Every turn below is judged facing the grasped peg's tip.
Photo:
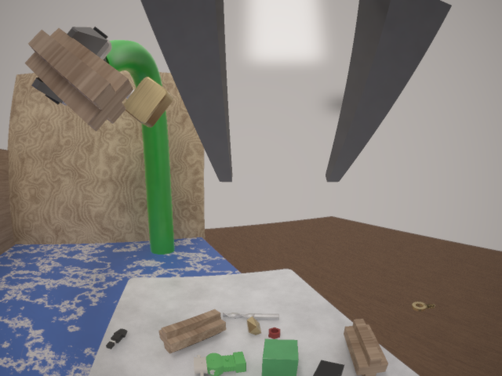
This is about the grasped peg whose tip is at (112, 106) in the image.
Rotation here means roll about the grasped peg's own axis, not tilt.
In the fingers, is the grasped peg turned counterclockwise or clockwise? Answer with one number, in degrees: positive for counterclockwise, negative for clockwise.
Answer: -13
